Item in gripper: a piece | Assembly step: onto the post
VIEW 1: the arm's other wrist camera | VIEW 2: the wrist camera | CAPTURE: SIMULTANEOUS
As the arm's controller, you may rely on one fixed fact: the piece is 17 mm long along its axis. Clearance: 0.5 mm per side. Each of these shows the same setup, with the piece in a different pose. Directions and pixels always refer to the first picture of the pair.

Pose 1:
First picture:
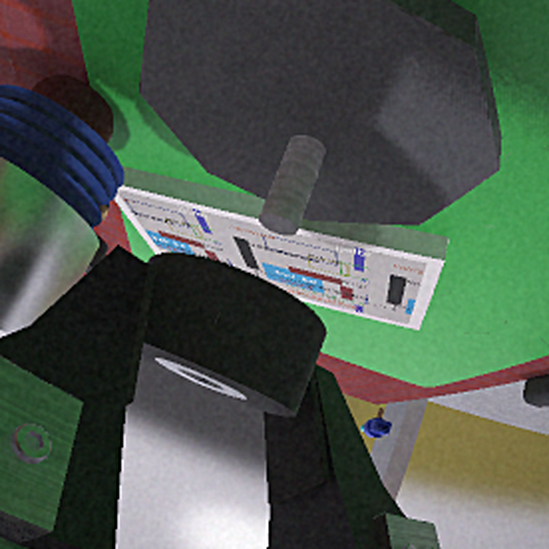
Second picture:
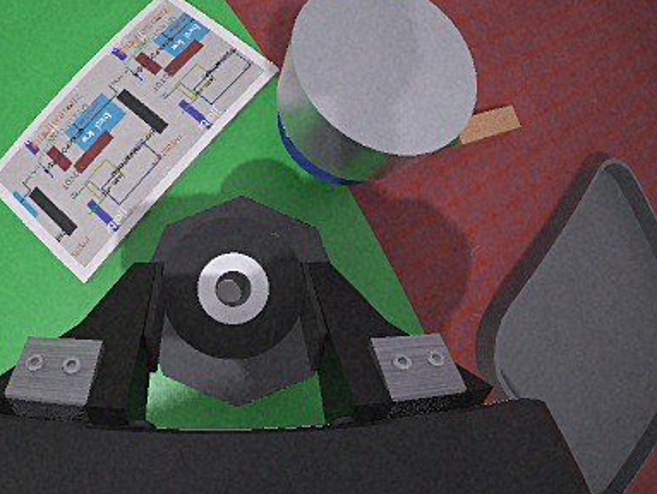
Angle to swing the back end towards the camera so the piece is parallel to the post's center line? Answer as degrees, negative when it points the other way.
0
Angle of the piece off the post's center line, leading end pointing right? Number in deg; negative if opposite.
1
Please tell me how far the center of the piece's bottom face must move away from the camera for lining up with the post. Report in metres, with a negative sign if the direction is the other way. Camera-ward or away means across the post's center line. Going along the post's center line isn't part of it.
-0.003
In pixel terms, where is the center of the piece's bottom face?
(236, 299)
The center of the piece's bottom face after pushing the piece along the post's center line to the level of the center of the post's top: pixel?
(266, 226)

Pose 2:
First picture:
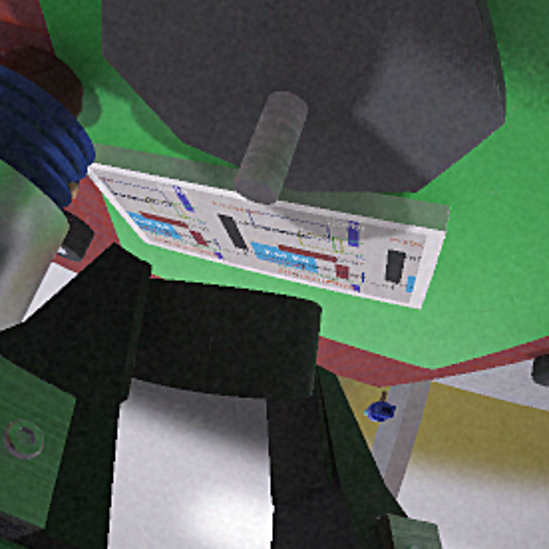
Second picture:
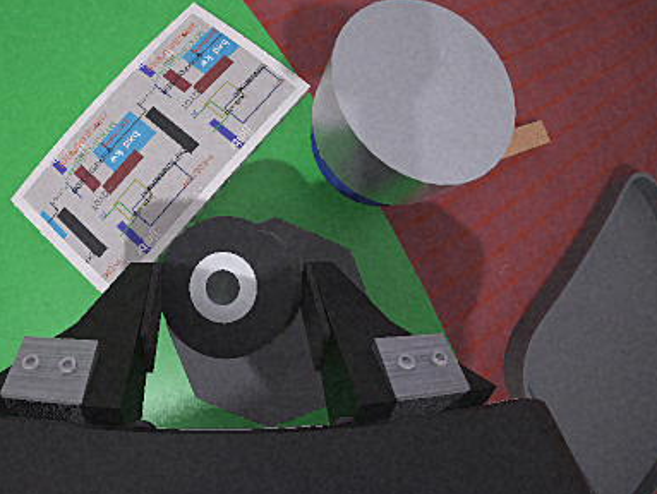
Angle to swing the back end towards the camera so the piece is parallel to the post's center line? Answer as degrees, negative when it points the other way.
9
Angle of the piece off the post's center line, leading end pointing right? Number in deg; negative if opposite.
-13
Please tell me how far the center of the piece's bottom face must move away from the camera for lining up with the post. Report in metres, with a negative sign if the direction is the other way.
-0.014
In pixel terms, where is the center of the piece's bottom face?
(224, 294)
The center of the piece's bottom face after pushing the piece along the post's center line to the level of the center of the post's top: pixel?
(252, 222)

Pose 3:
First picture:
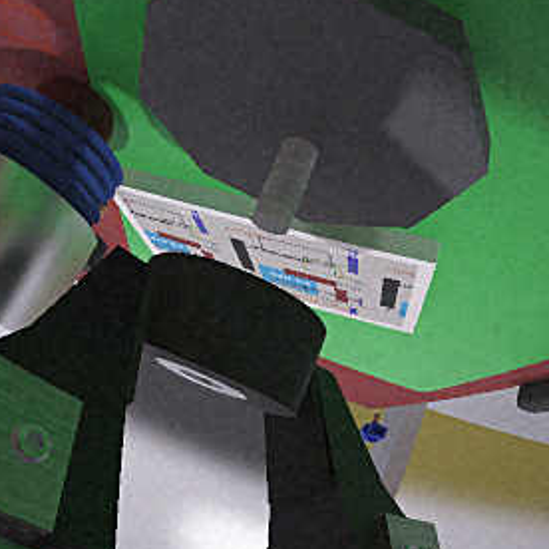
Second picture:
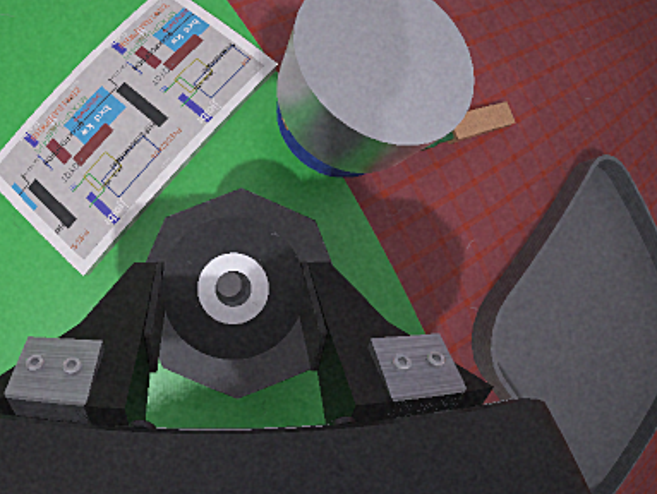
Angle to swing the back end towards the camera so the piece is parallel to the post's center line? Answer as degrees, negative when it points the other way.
0
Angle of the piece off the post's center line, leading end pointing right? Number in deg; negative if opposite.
0
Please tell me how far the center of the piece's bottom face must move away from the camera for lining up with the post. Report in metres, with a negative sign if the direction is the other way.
0.000
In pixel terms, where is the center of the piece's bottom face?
(236, 299)
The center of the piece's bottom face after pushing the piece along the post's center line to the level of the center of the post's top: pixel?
(269, 224)

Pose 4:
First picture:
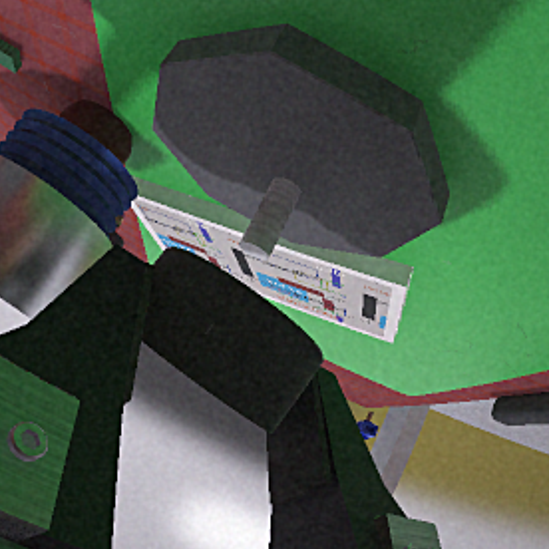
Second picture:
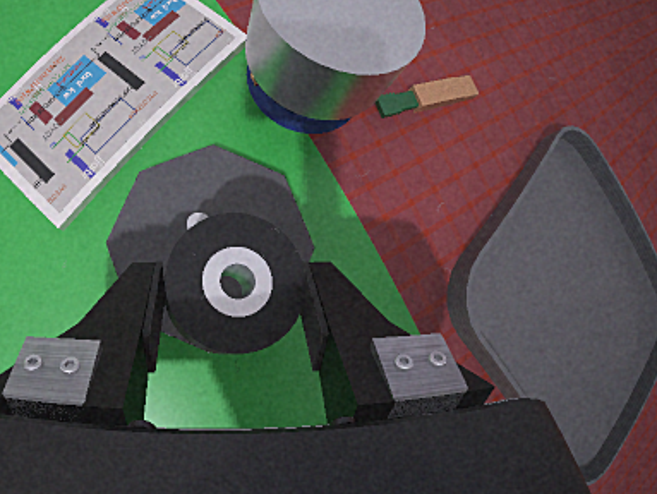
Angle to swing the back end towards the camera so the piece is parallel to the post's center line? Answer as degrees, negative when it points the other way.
5
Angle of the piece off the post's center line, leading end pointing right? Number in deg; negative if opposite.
9
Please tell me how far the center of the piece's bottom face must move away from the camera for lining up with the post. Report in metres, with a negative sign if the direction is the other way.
0.025
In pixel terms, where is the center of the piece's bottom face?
(244, 305)
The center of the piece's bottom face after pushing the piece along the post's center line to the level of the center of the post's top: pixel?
(286, 223)
